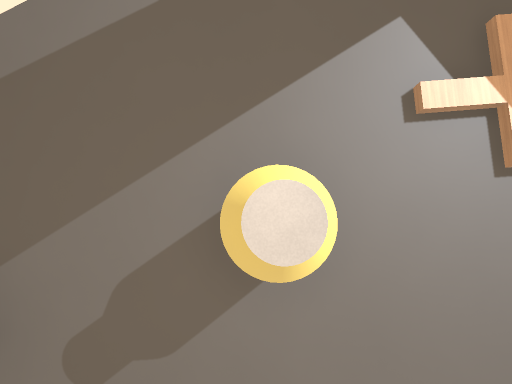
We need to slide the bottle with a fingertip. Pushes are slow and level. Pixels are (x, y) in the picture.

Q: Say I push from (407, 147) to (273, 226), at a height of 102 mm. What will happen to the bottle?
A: It starts to tip over.
